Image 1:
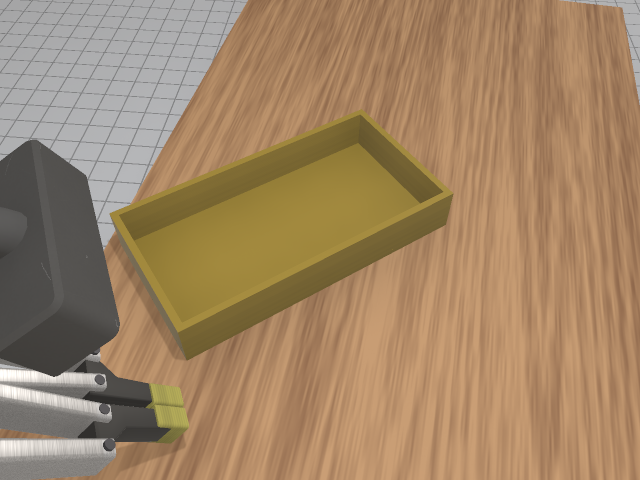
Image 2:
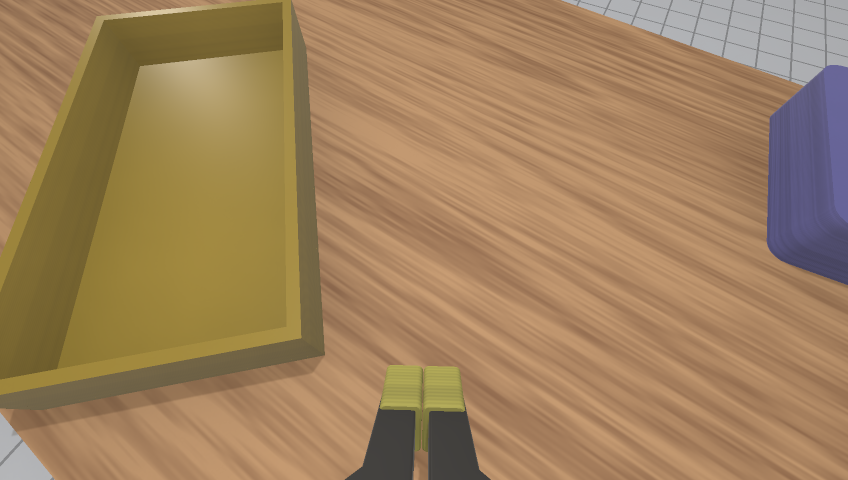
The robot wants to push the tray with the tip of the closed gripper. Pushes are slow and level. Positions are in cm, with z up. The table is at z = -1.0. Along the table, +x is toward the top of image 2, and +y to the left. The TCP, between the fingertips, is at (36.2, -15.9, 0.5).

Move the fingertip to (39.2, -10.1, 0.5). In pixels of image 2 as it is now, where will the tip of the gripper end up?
(247, 289)

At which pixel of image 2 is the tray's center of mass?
(199, 167)

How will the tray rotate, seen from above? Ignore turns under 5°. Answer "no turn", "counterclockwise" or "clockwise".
clockwise

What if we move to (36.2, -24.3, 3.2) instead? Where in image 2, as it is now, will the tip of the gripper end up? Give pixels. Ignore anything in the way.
(792, 375)
